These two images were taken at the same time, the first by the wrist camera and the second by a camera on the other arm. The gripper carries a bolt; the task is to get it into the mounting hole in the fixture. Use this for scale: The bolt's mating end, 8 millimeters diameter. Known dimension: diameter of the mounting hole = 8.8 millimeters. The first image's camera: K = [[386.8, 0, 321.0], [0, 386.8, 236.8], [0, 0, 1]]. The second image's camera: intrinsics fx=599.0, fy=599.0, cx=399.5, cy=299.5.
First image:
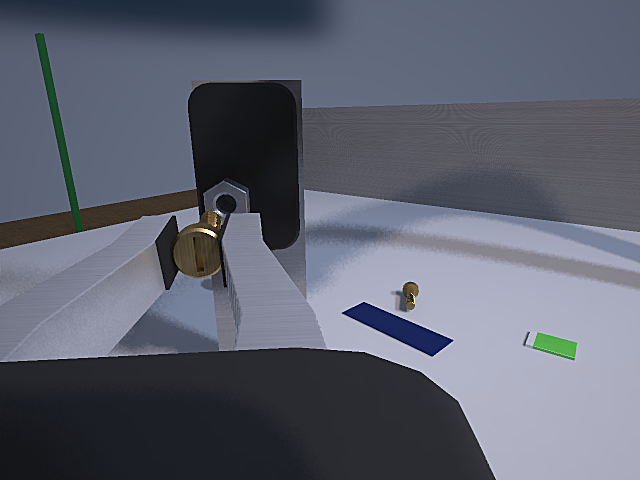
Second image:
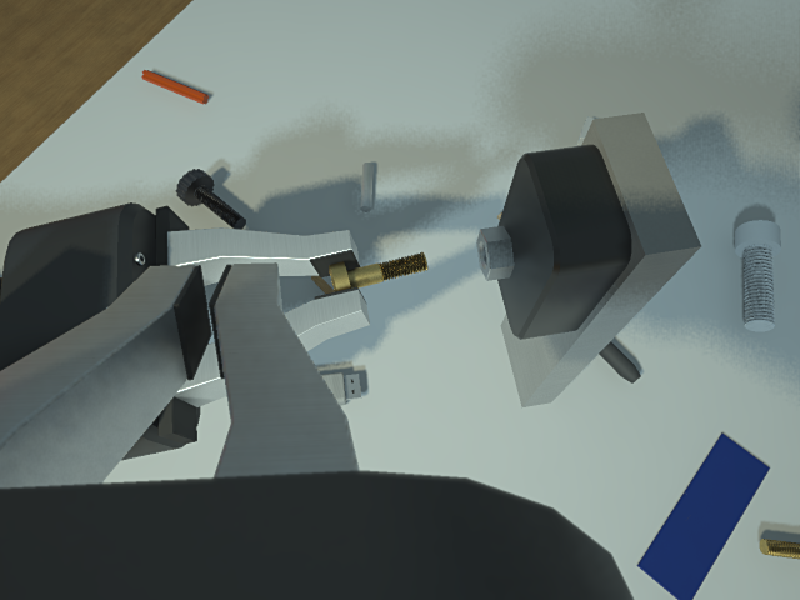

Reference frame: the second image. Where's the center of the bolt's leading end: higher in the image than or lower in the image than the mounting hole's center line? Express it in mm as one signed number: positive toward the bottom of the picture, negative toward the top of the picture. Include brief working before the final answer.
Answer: Leading end at [425, 261], mounting hole at [482, 255]
Gap along the axis ≈ 22.8 mm
Pushed straight in, it lands at [481, 252]
Its miss has a component of 2.6 px toward the top of the picture
Scale that way ≈ 2.53 px/mm
Offset = 2.6 / 2.53 = 1.0 mm
Final answer: -1.0

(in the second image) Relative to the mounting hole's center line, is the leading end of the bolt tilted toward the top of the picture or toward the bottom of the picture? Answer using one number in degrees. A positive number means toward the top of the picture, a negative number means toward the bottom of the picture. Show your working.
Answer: Leading end at [425, 261]
30 mm back along its center line: [351, 279]
If it were straight, that would be at [349, 272]
The difference has a component of 7.4 px toward the bottom of the picture
At about 2.58 px/mm, that's 7.4 / 2.58 = 2.9 mm
Its rear end leans asin(2.9 / 30) = 6° that way, so its leading end points toward the top of the picture
Final answer: 6

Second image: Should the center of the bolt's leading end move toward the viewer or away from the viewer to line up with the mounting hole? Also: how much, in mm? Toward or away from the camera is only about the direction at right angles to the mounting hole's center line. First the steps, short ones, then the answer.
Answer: The second image: leading end at [425, 261], mounting hole at [482, 255]
The first image: leading end at [211, 220], mounting hole at [225, 204]
Let g be the gap along the axis, d the offset away from the second image's camera, and s the offset downward in the second image
s ≈ -1.0 mm
In the second image it looks 22.5 mm out along the axis: 0.97 g + 0.23 d = 22.5
In the first image it looks 7.9 mm out along the axis: 0.27 g + 0.94 d - 0.23 s = 7.9
Solving: g = 22.8 mm, d = 1.6 mm
Final answer: toward, 1.6 mm

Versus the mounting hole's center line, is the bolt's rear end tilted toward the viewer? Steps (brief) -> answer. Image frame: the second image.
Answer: If it were straight, the bolt would be seen about 82° from end-on
It's seen about 80° from end-on
Its rear end leans 82 - 80 = 2° toward the viewer, so its leading end points away from the viewer
Final answer: yes
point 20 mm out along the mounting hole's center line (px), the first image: [216, 216]
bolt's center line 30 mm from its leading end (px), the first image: [201, 246]
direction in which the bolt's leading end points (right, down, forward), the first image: [-0.17, -0.30, 0.94]
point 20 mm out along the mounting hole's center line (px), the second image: [433, 262]
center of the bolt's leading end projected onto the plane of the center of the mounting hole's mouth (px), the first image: [222, 207]
